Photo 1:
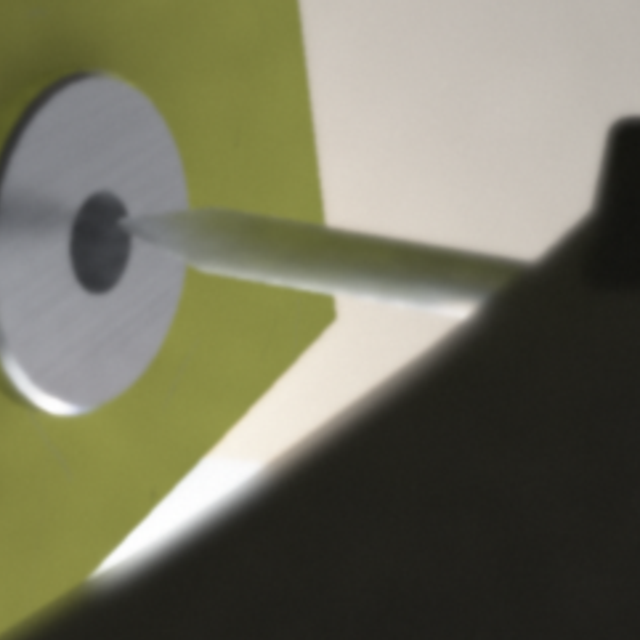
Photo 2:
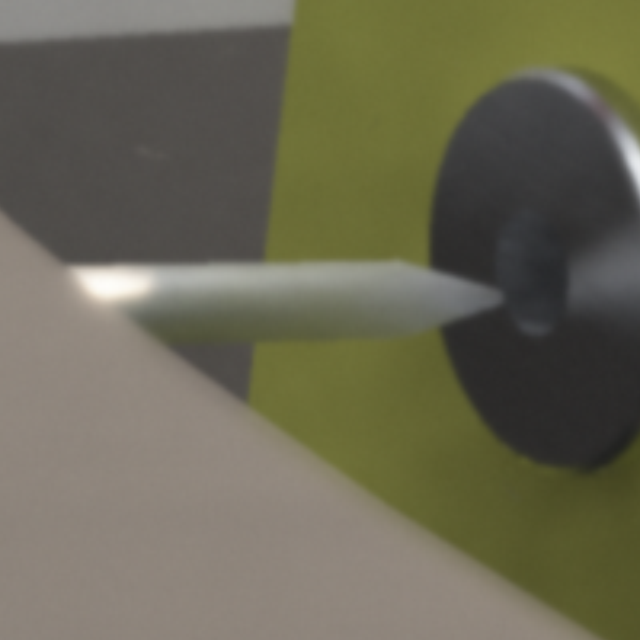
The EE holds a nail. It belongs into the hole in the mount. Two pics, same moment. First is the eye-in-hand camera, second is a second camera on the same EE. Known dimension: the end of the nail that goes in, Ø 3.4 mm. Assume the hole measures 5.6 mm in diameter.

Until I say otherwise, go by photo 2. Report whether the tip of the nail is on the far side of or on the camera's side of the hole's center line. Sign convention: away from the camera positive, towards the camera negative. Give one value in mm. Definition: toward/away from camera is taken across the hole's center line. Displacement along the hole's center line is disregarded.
0.6
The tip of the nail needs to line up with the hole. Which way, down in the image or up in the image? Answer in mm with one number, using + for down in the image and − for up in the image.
-1.0
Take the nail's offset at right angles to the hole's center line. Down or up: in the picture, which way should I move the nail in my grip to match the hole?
up
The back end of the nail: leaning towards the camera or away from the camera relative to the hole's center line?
Towards
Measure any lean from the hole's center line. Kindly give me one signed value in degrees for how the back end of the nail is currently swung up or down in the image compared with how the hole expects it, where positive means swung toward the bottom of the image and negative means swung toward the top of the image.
-3°
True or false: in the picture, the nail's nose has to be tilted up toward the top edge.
True
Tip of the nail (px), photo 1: (120, 223)
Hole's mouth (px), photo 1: (101, 242)
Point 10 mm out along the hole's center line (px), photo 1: (278, 256)
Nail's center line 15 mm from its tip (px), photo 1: (388, 270)
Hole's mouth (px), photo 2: (531, 272)
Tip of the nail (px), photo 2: (499, 297)
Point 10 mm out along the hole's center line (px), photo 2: (321, 290)
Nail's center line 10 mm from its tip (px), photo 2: (297, 302)
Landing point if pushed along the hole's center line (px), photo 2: (525, 295)
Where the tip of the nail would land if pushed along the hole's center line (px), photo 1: (98, 221)
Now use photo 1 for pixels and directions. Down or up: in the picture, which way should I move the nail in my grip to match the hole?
down
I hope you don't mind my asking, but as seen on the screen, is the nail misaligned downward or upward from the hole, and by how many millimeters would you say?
Upward, 1.1 mm
